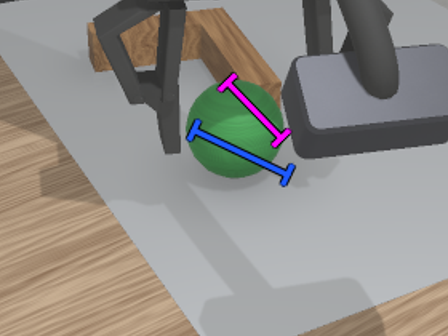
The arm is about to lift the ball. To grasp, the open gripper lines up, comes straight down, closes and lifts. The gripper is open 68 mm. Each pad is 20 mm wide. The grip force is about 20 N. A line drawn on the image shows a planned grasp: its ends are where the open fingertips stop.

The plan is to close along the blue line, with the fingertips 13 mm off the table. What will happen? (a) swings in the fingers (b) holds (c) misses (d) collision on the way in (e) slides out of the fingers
b
